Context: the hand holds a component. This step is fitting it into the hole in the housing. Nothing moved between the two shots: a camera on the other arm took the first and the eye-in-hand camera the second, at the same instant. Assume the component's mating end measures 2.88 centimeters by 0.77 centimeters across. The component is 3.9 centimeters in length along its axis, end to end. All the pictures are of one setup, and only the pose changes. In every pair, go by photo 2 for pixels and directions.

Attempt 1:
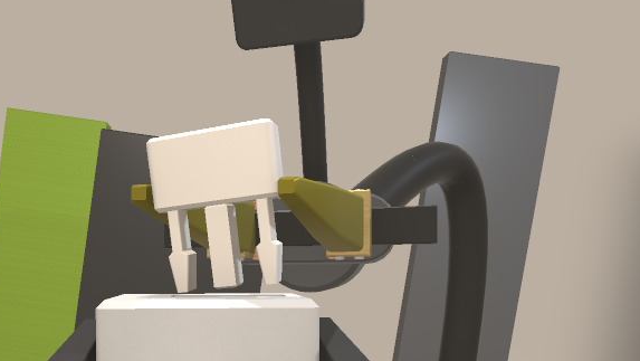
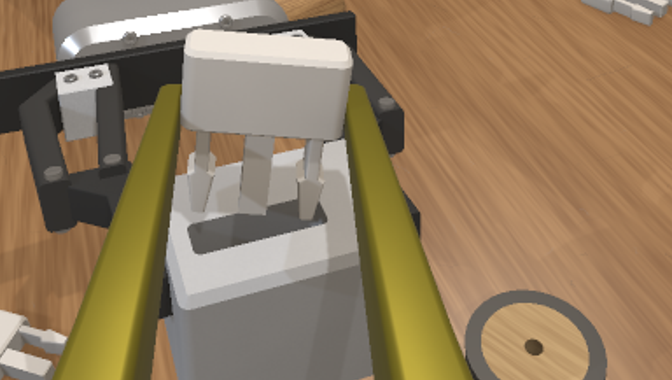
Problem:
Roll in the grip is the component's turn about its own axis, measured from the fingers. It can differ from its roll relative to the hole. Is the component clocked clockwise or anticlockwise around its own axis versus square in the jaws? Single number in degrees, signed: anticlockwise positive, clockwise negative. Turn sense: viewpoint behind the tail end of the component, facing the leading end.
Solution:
0
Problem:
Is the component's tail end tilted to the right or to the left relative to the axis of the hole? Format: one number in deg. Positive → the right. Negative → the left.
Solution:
+5
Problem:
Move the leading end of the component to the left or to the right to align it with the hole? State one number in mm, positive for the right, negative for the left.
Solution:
+1
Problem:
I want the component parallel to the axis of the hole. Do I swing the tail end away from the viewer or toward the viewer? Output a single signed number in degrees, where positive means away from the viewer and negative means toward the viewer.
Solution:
-5
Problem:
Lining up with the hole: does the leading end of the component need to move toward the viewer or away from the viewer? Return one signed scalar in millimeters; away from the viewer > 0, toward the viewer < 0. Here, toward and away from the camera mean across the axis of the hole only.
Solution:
-3

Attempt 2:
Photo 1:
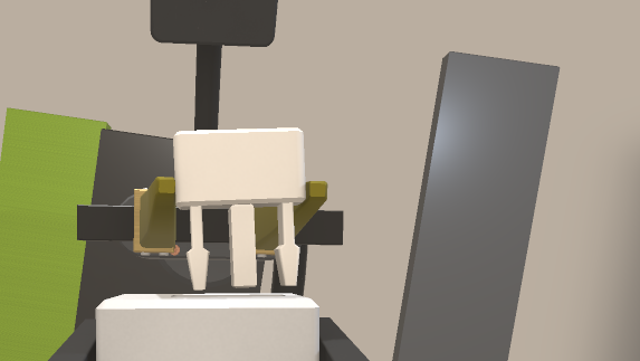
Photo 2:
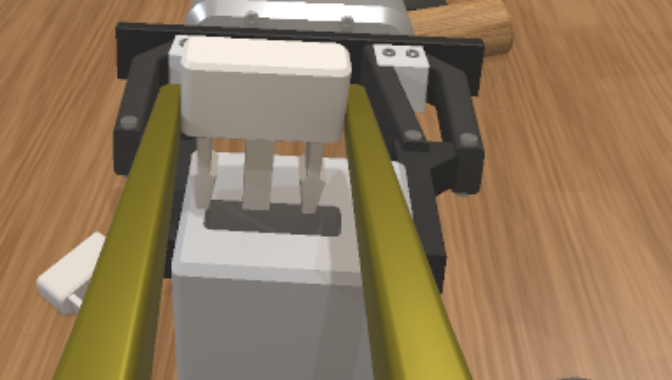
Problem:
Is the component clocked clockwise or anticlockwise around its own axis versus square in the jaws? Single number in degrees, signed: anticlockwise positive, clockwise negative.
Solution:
0
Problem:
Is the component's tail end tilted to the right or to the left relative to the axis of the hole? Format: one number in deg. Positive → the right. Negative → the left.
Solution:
+2
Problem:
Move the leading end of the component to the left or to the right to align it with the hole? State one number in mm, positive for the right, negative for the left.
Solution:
+4
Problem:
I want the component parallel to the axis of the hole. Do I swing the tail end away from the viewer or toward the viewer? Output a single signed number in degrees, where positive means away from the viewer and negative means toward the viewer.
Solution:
0
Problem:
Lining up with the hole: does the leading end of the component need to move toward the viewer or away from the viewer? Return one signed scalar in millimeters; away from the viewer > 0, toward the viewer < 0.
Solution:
-3

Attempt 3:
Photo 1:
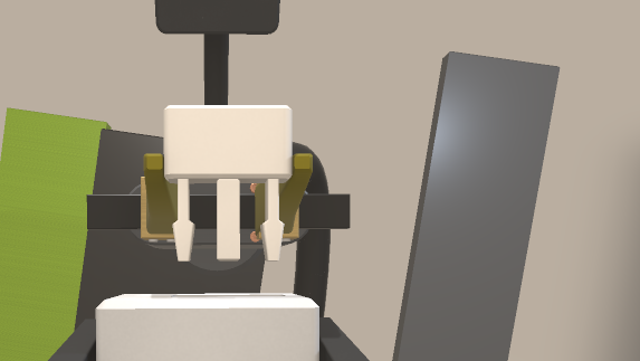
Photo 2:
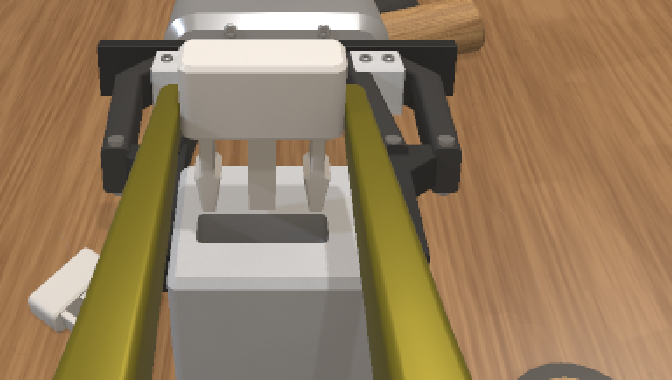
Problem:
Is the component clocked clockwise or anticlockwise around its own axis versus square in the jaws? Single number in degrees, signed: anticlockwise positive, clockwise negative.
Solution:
0
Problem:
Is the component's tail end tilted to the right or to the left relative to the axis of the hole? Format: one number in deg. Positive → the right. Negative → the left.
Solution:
0
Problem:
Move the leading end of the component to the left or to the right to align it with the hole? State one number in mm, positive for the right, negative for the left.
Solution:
0
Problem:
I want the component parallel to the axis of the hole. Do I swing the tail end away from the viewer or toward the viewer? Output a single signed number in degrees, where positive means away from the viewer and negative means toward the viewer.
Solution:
0
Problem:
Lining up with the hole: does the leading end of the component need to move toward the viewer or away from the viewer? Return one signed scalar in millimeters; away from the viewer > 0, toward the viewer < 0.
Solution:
0
